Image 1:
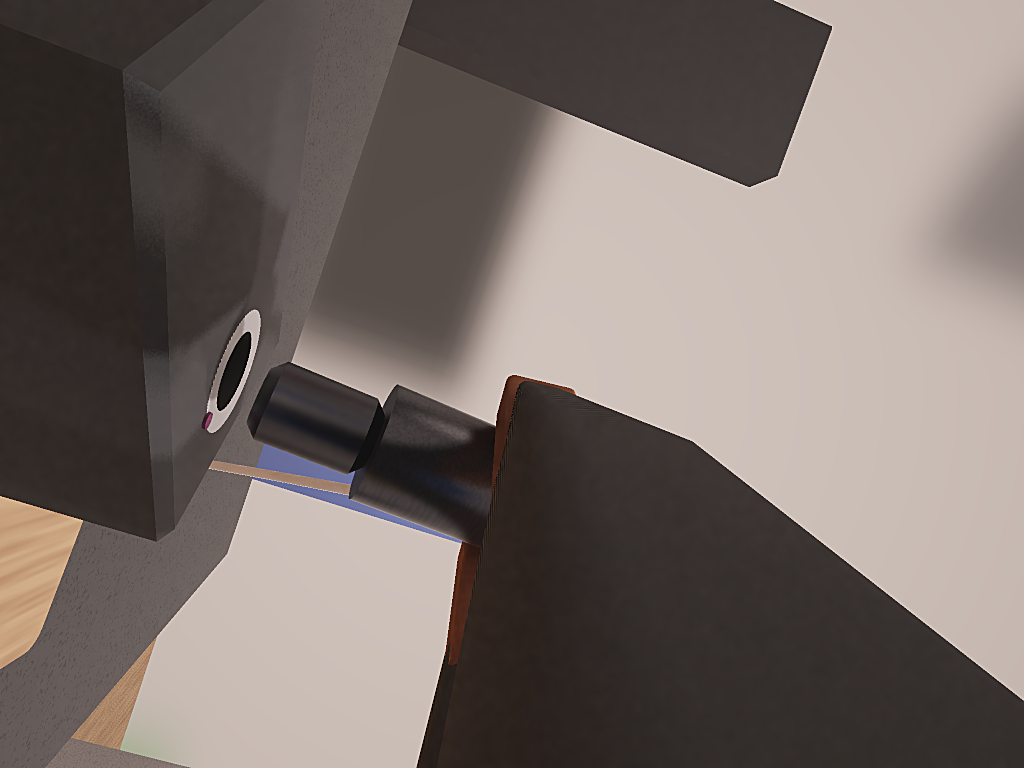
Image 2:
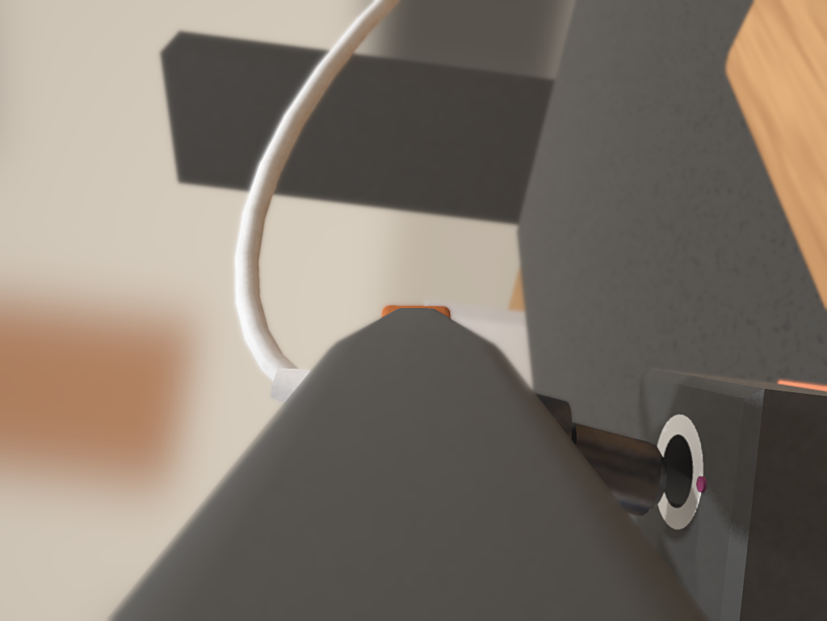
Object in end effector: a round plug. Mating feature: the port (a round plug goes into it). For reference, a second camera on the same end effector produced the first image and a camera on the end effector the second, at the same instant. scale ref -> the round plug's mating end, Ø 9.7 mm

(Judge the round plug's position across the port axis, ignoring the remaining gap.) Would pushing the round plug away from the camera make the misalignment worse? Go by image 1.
No

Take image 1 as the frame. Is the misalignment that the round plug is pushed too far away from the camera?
No

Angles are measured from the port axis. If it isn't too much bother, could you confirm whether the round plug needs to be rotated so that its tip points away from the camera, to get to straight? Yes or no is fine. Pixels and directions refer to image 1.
Yes

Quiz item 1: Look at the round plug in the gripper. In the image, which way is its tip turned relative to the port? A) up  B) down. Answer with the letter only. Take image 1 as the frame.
A

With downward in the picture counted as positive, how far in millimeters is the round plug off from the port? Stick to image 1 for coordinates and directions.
+1.8 mm
